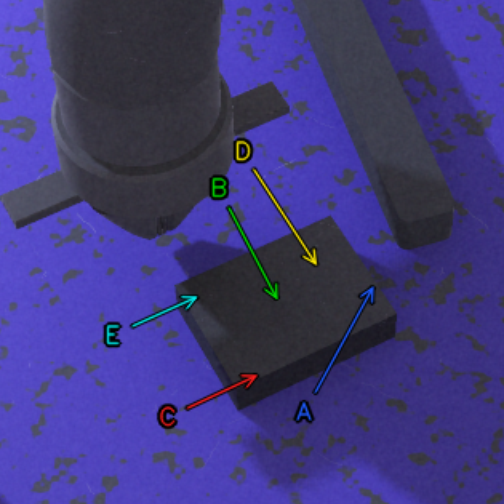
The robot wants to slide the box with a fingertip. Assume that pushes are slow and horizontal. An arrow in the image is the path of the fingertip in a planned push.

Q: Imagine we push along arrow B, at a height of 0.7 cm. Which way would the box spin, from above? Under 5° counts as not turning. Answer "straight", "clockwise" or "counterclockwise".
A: straight
